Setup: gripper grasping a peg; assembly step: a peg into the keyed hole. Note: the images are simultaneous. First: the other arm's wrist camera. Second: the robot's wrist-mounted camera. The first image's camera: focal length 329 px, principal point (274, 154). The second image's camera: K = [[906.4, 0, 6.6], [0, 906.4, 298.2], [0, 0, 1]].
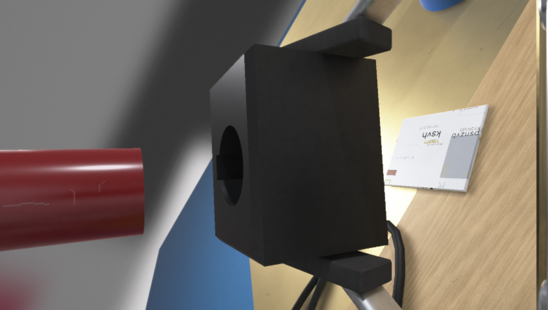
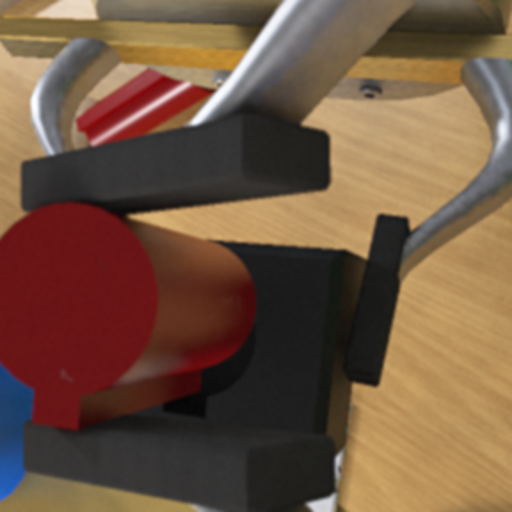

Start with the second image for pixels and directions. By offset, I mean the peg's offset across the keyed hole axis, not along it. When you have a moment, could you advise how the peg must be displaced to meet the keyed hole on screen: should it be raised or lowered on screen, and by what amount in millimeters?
Lowered, 5.7 mm
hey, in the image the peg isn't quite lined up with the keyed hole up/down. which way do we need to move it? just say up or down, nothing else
down
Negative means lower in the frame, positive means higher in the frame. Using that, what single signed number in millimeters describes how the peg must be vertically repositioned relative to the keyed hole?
-5.7 mm
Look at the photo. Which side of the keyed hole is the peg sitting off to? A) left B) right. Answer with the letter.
B
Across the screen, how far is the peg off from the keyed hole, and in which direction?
5.9 mm to the right
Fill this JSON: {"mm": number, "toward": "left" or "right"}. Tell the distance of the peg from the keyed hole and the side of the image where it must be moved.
{"mm": 5.9, "toward": "left"}
